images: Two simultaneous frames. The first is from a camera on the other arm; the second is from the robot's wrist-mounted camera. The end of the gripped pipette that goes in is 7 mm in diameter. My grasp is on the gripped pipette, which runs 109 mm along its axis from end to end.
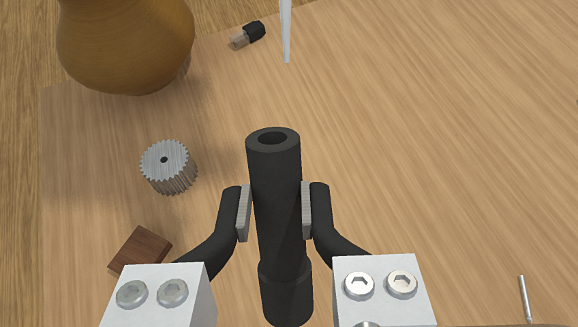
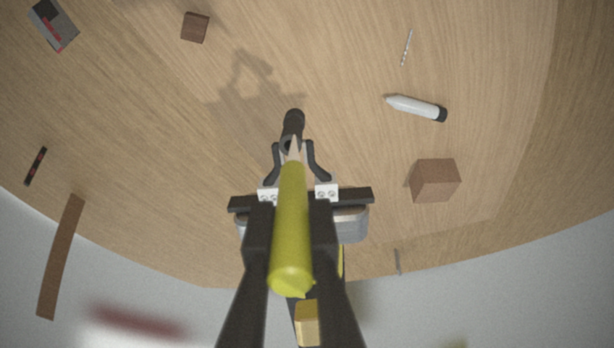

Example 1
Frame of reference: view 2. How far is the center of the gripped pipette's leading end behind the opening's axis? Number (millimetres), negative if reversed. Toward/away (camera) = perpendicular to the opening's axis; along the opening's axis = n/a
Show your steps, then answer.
View 2: tip at (294, 135), opening at (290, 145)
View 1: tip at (286, 62), opening at (272, 137)
Let g be the gap along the axis, d the offset away from view 2's camera, and s the offset to the right in view 2
s ≈ 1.5 mm
In view 2 it looks -6.2 mm out along the axis: 0.37 g + 0.93 d - 0.01 s = -6.2
In view 1 it looks 21.0 mm out along the axis: 0.9 g - 0.41 d - 0.15 s = 21.0
Solving: g = 17.4 mm, d = -13.6 mm
Answer: -13.6

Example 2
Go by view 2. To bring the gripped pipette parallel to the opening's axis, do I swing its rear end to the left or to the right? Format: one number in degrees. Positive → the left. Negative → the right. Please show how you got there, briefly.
Tip at (294, 135)
50 mm back along its center line: (293, 173)
If it were straight, that would be at (288, 175)
The difference has a component of 4.3 px to the right
At about 2.45 px/mm, that's 4.3 / 2.45 = 1.8 mm
Its rear end leans asin(1.8 / 50) = 2° that way, so its tip points to the left
Answer: 2

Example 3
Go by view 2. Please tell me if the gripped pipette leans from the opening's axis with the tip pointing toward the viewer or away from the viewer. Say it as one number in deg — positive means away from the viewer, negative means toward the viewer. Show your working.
Tip at (294, 135)
50 mm back along its center line: (293, 173)
If it were straight, that would be at (288, 175)
The difference has a component of 2.5 px toward the viewer
At about 2.18 px/mm, that's 2.5 / 2.18 = 1.1 mm
Its rear end leans asin(1.1 / 50) = 1° that way, so its tip points away from the viewer
Answer: 1
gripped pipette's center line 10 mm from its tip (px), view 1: (285, 25)
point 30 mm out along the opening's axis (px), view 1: (261, 26)
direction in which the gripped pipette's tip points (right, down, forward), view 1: [0.02, 0.87, 0.48]
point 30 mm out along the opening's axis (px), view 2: (286, 165)
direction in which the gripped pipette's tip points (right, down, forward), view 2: [-0.02, -0.43, 0.90]
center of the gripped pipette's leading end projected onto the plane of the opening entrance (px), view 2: (295, 126)
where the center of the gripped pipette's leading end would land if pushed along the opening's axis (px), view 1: (290, 118)

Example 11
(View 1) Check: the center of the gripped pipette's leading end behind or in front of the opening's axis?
behind
